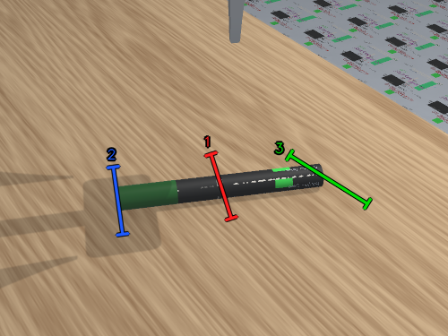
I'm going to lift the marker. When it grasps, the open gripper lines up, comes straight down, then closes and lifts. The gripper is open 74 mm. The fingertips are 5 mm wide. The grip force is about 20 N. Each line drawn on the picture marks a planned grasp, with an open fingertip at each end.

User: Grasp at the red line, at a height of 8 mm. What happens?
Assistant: It's held firmly, and lifts cleanly.
